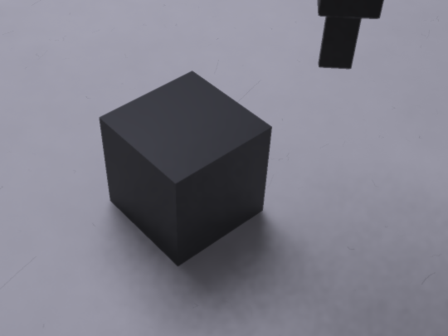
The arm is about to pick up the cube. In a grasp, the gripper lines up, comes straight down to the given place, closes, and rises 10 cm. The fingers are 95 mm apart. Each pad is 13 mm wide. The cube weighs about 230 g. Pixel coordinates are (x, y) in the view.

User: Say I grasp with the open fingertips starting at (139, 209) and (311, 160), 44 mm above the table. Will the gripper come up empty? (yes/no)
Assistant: yes
